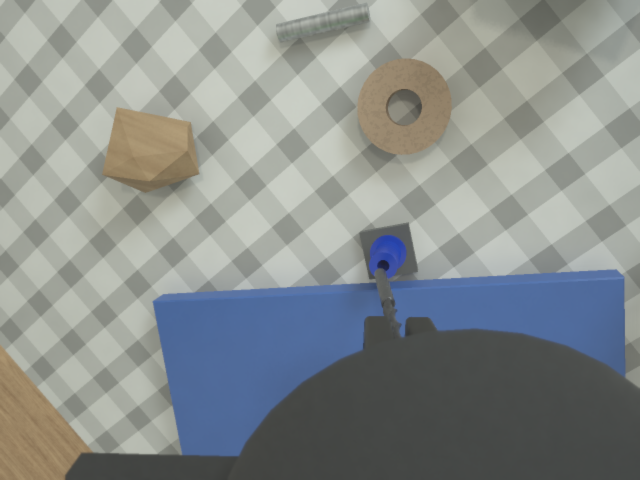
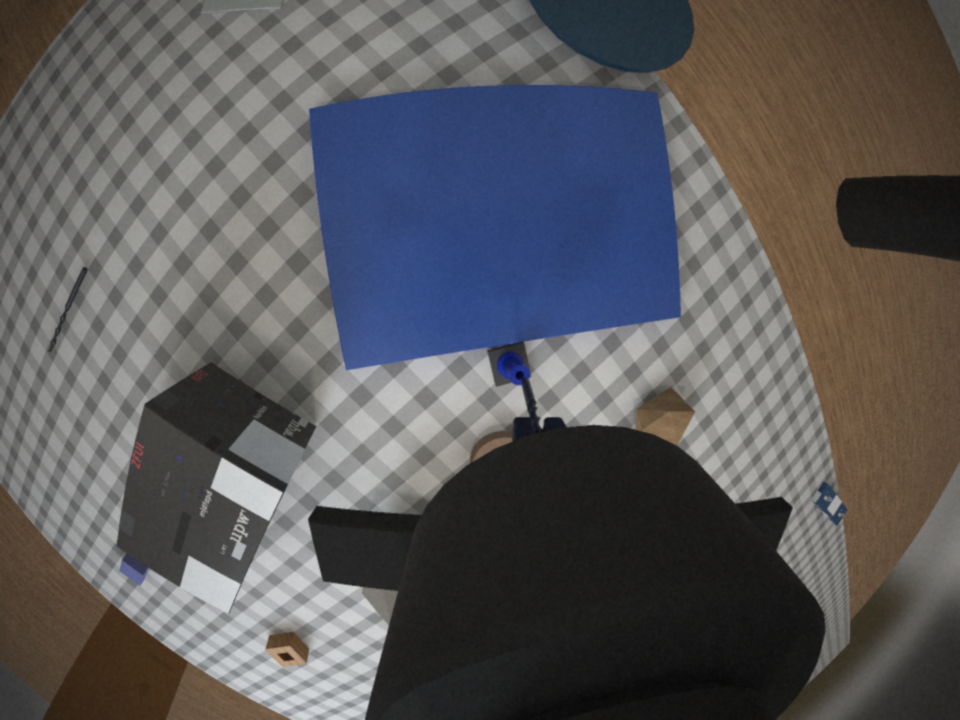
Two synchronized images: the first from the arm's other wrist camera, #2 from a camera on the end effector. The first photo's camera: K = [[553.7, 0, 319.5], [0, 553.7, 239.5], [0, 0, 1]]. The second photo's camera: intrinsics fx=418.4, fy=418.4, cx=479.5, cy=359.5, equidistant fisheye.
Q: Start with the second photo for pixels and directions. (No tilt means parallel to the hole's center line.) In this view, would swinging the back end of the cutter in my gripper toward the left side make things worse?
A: Yes
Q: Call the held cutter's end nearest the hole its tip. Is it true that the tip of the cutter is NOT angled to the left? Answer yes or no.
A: yes
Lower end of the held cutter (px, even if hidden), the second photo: [525, 381]
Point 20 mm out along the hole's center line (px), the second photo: [531, 387]
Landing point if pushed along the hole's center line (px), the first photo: [383, 265]
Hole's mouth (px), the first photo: [383, 265]
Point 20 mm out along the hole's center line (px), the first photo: [376, 282]
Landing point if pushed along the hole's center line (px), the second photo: [519, 375]
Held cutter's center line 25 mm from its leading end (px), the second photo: [529, 399]
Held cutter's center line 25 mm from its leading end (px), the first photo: [386, 297]
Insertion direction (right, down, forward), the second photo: [-0.16, -0.24, 0.96]
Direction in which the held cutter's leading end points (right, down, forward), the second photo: [0.03, -0.24, 0.97]
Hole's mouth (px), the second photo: [519, 375]
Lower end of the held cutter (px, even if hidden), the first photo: [380, 273]
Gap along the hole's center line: 10 mm
